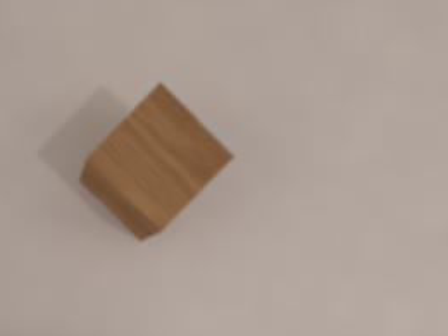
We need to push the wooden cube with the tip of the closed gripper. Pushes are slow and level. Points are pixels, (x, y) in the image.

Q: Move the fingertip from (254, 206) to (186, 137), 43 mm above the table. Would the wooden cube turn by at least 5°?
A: Yes
